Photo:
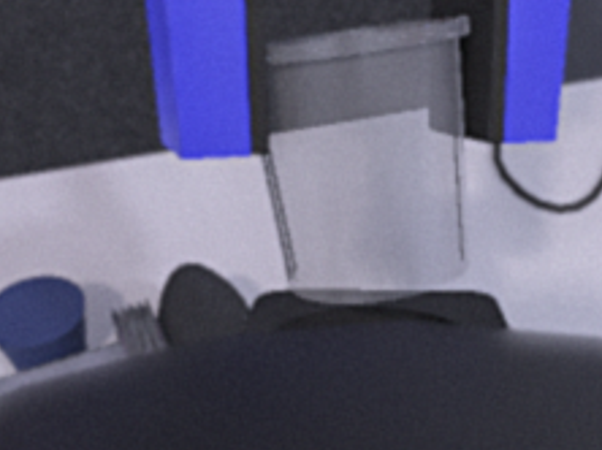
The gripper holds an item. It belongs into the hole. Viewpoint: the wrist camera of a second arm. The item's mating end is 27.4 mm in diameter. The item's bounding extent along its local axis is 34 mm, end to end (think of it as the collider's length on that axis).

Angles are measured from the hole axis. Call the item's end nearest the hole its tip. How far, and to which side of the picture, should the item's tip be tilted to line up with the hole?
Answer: 7.8° to the left

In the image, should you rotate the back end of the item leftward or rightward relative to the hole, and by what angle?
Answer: Rightward, 7.8°

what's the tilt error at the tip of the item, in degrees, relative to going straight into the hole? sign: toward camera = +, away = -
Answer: -1.9°

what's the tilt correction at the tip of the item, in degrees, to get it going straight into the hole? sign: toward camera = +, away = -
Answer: +1.9°

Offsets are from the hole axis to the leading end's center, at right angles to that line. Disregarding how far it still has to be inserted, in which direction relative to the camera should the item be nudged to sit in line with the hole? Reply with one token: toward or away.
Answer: away

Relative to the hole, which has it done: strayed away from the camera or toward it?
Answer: toward
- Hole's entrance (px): (370, 338)
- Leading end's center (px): (379, 270)
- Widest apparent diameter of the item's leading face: 183 px
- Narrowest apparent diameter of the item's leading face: 56 px
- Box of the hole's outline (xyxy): [268, 306, 472, 378]
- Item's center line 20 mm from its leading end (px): (360, 137)
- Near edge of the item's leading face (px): (380, 301)
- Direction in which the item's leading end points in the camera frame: [0.14, 0.95, 0.29]
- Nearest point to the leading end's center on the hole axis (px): (370, 261)
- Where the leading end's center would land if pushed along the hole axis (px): (379, 349)
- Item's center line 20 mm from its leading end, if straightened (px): (379, 135)
